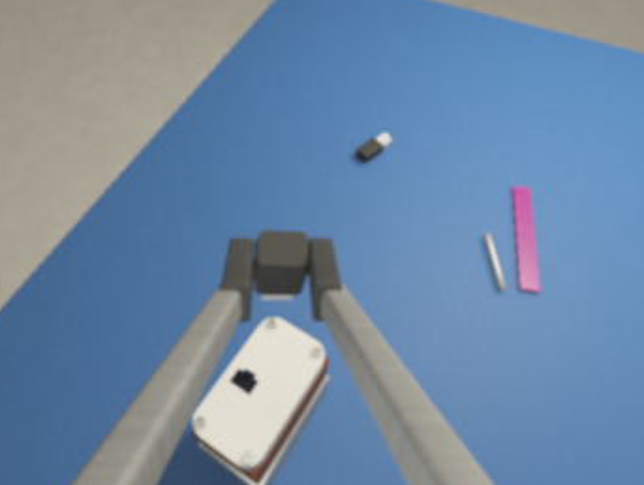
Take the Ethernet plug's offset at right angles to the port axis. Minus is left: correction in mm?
-21 mm

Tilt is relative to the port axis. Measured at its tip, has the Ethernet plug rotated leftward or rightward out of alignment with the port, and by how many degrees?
Leftward, 3°

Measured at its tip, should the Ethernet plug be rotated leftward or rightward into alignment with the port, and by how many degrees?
Rightward, 3°

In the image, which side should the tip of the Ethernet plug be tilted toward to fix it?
Right

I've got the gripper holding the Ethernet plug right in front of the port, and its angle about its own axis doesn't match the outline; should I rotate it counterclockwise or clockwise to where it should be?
Rotate it 34° clockwise.

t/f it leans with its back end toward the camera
true

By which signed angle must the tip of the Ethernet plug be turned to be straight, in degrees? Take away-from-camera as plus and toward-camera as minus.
-8°

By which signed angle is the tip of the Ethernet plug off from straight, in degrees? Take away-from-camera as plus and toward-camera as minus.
+8°

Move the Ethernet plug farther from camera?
No

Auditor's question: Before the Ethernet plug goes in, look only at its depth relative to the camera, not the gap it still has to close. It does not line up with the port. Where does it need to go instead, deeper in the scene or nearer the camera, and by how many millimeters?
Nearer the camera, 5 mm
